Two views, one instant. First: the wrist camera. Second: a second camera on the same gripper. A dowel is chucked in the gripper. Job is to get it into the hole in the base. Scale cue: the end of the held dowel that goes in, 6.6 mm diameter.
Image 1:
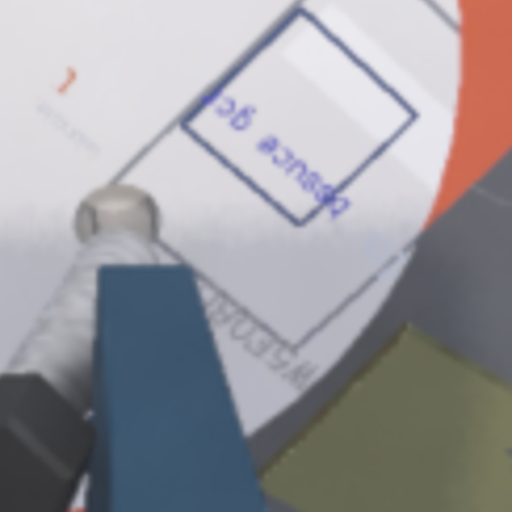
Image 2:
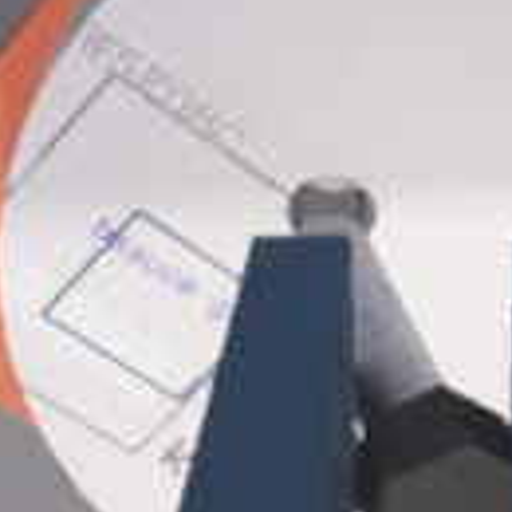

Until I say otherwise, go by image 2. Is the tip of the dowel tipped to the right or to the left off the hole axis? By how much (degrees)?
18° left
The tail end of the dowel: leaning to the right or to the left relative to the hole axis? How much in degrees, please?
18° right
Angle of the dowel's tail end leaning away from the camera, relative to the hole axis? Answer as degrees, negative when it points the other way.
-2
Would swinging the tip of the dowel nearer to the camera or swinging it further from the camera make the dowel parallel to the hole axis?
nearer
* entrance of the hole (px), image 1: (117, 222)
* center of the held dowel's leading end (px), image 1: (121, 265)
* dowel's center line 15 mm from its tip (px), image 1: (63, 363)
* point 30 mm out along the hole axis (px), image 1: (137, 437)
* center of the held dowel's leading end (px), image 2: (327, 252)
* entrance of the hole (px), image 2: (331, 213)
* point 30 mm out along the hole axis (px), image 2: (309, 469)
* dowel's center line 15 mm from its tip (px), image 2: (385, 368)
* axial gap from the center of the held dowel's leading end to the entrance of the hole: 6.2 mm
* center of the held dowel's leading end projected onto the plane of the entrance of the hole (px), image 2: (331, 207)
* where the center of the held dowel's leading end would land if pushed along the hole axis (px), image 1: (117, 228)
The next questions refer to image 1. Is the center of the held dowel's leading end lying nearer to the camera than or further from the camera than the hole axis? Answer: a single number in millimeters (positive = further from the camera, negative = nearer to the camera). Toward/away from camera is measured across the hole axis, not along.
0.6
